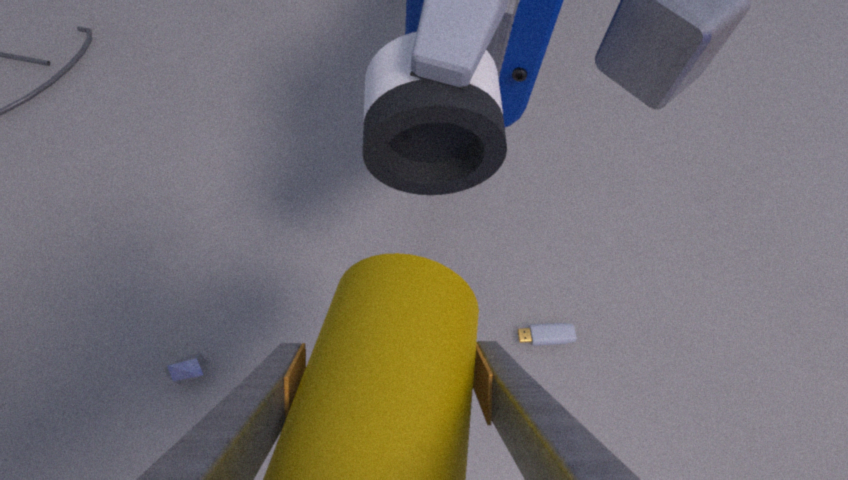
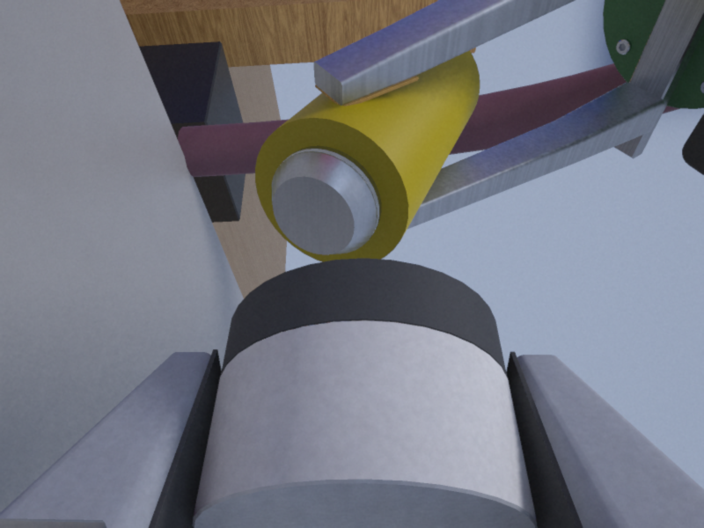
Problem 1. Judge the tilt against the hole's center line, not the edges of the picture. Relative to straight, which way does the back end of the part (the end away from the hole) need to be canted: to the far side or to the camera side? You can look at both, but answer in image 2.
Camera side
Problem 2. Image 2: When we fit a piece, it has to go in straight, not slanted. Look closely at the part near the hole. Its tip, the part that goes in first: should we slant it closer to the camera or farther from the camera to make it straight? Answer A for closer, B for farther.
B
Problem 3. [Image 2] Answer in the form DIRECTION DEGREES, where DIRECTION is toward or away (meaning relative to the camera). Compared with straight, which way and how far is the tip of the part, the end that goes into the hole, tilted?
toward 10
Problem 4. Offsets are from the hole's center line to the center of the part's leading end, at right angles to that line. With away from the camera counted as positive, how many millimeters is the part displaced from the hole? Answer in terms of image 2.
6 mm
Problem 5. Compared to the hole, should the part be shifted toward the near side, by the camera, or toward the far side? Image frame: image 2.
Toward the near side, 6 mm.
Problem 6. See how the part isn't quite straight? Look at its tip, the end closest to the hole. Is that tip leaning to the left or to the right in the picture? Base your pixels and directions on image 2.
Left
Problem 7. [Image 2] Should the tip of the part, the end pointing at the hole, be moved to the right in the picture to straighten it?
Yes
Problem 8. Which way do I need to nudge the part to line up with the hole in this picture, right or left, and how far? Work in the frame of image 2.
Right, 9 mm
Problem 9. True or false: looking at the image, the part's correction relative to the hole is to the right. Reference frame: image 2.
True
